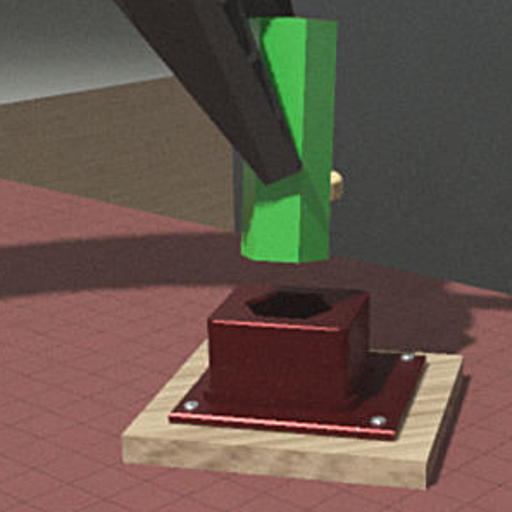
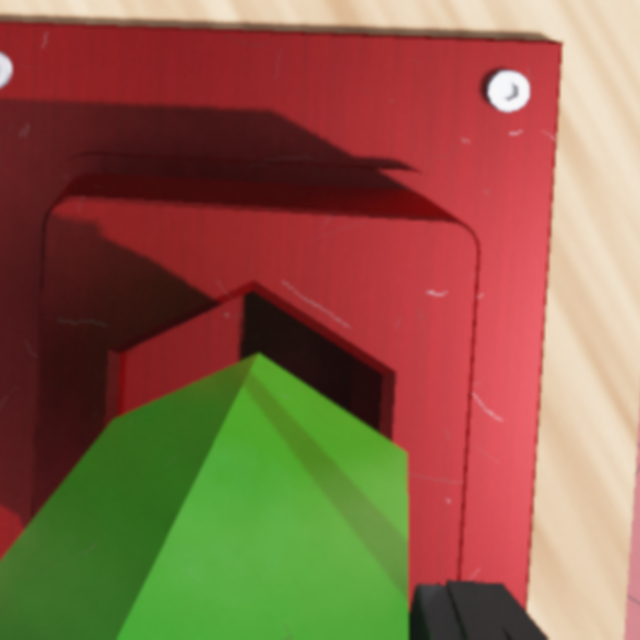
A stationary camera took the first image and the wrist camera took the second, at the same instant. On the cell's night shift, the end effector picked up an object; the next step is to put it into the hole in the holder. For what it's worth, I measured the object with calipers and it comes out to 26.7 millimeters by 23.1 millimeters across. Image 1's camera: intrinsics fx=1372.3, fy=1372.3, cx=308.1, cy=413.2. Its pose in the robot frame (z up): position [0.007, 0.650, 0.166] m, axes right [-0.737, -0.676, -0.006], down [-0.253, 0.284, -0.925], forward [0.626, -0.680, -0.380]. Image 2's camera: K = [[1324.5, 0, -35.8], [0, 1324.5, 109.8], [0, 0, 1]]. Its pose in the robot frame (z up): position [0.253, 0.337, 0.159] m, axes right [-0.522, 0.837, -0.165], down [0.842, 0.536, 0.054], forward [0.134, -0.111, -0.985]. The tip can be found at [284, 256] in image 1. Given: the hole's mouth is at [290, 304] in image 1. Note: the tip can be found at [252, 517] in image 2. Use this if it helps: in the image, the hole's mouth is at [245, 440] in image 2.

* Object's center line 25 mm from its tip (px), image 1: [287, 172]
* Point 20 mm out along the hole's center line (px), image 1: [289, 240]
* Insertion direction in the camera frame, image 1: [0.01, 0.92, 0.38]
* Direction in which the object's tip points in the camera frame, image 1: [-0.04, 0.97, 0.24]
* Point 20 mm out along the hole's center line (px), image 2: [257, 518]
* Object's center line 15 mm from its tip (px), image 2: [228, 589]
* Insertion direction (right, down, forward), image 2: [0.17, -0.05, 0.98]
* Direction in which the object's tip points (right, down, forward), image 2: [0.32, -0.04, 0.95]
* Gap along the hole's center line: 15.1 mm
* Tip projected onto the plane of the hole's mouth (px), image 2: [244, 458]
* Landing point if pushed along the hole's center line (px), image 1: [285, 304]
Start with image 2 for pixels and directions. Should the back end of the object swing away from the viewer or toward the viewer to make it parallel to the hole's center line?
Away
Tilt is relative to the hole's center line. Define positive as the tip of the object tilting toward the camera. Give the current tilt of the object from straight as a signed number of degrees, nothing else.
-2
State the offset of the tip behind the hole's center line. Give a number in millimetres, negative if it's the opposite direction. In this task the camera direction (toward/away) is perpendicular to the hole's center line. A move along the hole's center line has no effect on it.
1.7
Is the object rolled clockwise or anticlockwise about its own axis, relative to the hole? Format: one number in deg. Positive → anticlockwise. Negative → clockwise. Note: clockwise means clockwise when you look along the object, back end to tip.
1
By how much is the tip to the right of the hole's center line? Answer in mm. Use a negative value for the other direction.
-0.4
